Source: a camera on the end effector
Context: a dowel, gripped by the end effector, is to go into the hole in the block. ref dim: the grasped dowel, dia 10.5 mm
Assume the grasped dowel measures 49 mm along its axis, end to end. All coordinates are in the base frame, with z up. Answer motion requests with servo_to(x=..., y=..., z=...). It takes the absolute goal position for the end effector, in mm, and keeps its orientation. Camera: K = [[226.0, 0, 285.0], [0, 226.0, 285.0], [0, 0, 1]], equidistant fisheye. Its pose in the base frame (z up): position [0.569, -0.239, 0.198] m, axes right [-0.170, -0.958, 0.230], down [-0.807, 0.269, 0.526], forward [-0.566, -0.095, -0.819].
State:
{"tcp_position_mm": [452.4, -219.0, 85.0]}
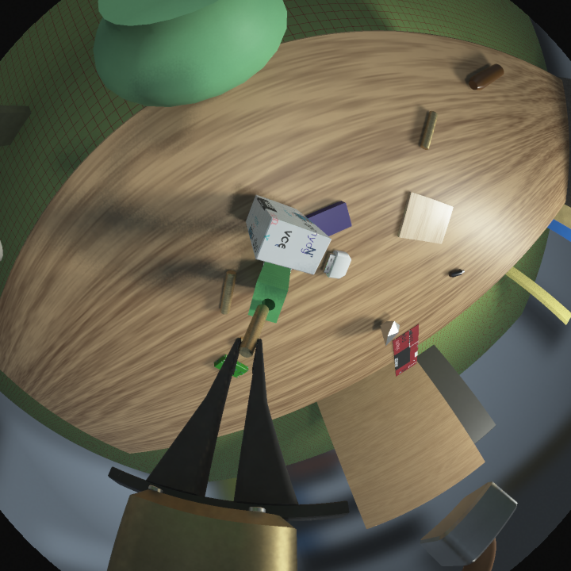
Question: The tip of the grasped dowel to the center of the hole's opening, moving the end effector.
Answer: servo_to(x=453.4, y=-223.9, z=83.4)

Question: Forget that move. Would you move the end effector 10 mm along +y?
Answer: servo_to(x=452.4, y=-209.0, z=85.0)
